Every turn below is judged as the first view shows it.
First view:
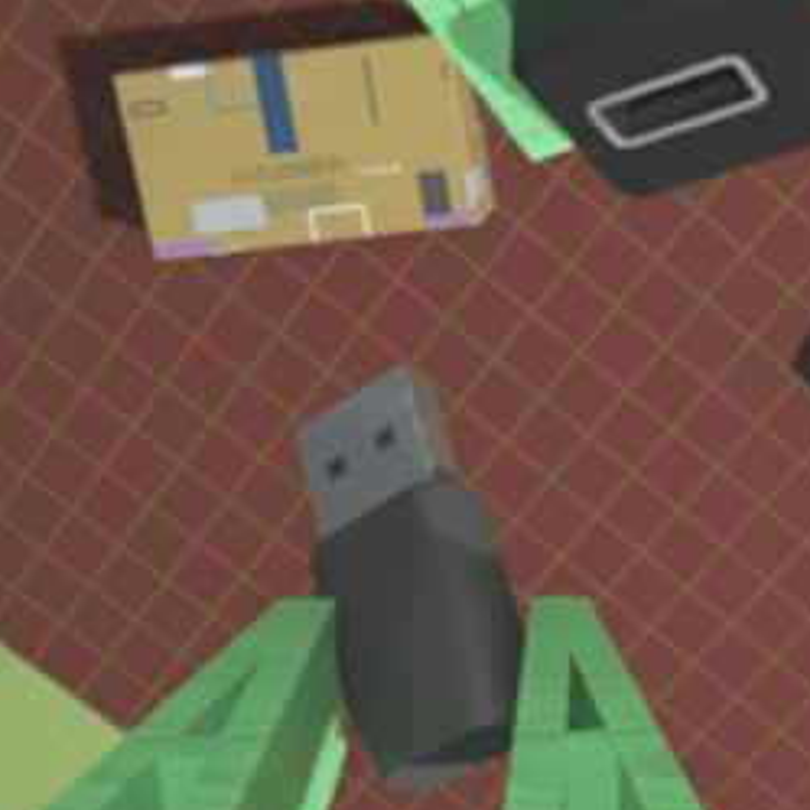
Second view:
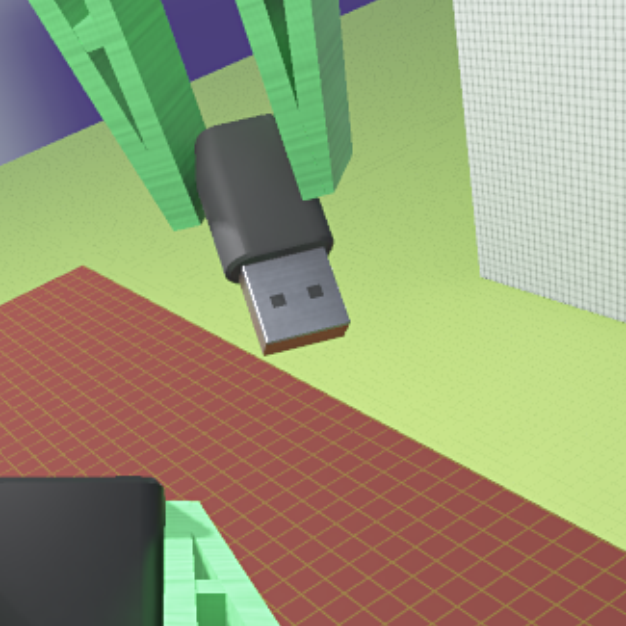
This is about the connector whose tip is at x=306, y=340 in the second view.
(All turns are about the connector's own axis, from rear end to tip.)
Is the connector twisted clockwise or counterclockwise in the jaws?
counterclockwise
